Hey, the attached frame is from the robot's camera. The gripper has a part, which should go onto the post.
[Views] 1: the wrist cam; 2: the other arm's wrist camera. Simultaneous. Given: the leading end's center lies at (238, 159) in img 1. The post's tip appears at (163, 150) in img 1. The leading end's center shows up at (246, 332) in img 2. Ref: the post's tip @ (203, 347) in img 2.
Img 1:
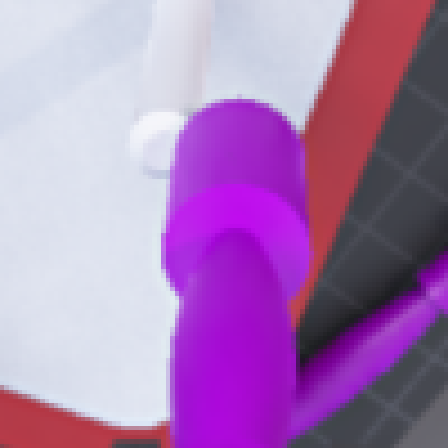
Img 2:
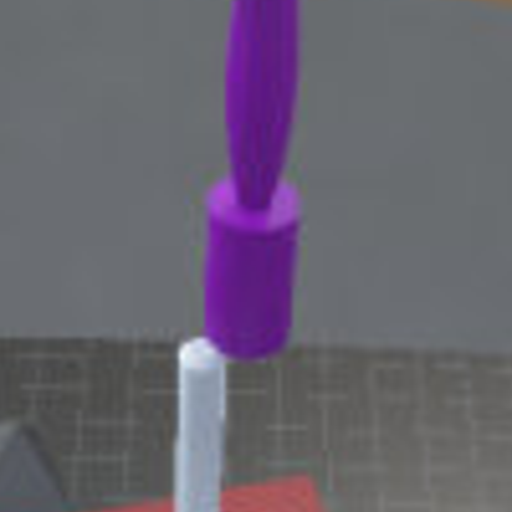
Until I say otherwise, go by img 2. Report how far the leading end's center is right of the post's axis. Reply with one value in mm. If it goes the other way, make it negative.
6

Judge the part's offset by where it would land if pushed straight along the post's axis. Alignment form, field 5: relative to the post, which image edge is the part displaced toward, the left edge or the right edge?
Right edge

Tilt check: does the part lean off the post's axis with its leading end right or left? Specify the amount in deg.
0°

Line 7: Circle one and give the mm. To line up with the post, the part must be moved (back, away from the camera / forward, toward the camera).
Forward, toward the camera, 3 mm

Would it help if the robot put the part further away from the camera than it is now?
No

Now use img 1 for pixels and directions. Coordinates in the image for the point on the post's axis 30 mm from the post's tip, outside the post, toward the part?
(146, 275)

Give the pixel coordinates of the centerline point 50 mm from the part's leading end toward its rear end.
(230, 399)

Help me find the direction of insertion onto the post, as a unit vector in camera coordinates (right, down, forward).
[0.02, -0.40, 0.92]

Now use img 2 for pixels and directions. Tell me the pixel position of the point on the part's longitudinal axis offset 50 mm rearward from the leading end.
(264, 32)

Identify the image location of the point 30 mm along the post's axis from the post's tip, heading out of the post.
(209, 176)

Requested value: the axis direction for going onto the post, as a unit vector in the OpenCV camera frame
[-0.07, 0.62, 0.78]

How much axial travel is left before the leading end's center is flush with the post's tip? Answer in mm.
0 mm

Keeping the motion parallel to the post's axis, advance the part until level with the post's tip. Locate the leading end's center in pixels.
(246, 332)

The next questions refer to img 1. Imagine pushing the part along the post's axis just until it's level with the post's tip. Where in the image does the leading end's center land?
(238, 159)
